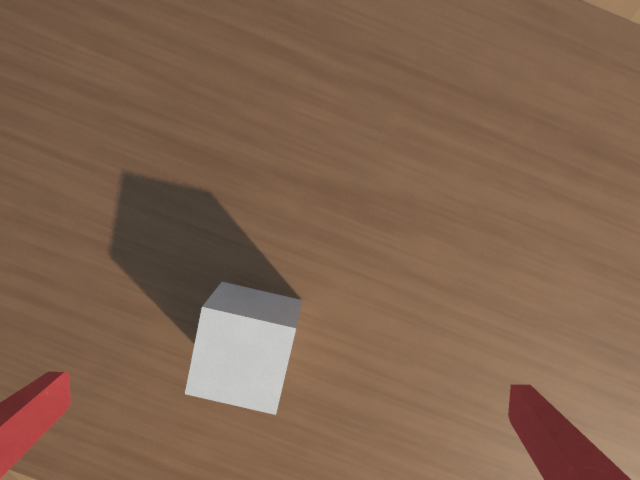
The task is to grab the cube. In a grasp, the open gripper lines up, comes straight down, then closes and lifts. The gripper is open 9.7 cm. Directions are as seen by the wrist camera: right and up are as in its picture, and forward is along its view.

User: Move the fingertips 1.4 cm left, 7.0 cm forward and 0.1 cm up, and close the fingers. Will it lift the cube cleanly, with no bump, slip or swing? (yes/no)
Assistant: yes

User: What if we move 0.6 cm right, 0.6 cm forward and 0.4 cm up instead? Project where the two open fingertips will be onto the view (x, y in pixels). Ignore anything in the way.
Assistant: (105, 363) and (525, 374)

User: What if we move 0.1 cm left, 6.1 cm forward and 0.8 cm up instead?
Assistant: (149, 314) and (442, 321)

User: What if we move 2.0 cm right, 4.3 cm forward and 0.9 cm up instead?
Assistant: (200, 319) and (527, 327)

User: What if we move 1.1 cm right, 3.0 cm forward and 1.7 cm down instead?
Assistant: (158, 417) and (511, 428)

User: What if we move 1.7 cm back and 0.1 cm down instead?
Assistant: (29, 417) and (540, 432)

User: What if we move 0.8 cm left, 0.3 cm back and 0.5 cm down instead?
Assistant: (23, 412) and (474, 426)

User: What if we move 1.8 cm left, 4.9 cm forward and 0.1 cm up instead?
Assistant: (84, 342) and (396, 350)
